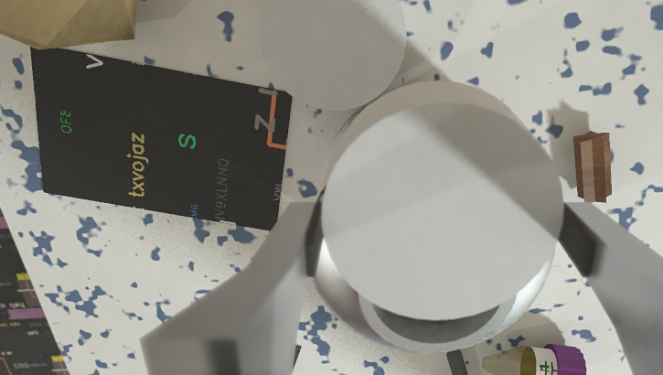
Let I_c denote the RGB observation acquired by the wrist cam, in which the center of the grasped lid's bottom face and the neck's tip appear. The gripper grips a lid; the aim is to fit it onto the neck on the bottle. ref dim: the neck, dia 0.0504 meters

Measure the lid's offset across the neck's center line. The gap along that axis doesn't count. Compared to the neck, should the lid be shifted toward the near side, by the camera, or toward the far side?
Toward the far side, 36 mm.
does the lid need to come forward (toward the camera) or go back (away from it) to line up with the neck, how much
back, 36 mm
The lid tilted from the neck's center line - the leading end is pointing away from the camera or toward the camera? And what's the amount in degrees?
Toward, 1°
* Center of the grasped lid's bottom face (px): (433, 184)
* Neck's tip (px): (437, 289)
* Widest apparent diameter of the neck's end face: 159 px
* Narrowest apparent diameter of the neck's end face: 133 px
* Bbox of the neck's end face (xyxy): [358, 217, 516, 352]
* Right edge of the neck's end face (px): (516, 274)
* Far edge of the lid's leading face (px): (450, 269)
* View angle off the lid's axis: 23°
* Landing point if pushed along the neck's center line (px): (432, 179)
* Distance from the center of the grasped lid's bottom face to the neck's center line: 36 mm
